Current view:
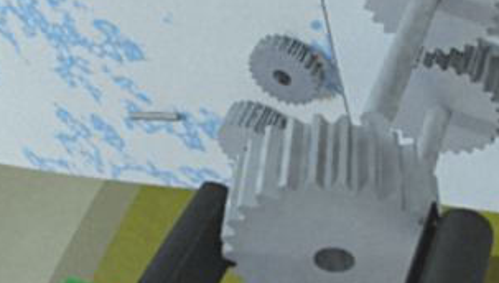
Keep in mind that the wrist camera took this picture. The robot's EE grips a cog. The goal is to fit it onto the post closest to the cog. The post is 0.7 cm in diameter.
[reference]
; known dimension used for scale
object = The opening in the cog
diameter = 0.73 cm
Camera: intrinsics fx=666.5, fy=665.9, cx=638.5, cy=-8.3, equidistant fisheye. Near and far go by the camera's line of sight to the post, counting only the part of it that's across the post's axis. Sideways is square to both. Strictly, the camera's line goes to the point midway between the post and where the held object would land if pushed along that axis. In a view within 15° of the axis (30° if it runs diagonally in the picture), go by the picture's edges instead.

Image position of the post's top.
(375, 122)
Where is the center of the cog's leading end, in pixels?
(335, 193)
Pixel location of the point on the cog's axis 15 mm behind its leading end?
(334, 257)
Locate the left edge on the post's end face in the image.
(359, 116)
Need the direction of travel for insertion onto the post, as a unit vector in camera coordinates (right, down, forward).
[0.01, -0.59, 0.81]
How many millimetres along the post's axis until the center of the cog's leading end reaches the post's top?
21.1 mm
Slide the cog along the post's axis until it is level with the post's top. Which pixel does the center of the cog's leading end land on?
(367, 112)
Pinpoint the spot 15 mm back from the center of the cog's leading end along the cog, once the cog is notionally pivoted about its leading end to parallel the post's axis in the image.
(310, 260)
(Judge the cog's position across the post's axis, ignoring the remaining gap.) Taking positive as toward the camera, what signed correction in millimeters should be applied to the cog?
-2.2 mm
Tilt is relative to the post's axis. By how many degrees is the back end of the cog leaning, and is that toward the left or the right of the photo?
14°, toward the right.
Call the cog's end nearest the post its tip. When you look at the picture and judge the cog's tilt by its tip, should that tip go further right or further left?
The tip should go further right.
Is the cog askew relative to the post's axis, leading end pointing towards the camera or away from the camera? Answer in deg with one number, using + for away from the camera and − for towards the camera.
13
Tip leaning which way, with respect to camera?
Away from the camera.
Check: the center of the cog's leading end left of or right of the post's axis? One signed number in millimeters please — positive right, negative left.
-2.4
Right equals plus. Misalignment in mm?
-2.4 mm
